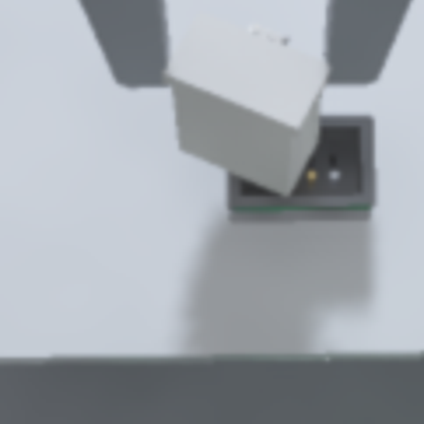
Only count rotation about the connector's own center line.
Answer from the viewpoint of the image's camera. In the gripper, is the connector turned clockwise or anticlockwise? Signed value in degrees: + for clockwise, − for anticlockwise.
+26
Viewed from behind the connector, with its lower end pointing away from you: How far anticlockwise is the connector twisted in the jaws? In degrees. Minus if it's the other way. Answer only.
-26
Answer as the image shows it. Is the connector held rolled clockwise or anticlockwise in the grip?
Clockwise
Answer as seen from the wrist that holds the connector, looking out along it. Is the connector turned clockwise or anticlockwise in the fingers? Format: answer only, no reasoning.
Clockwise
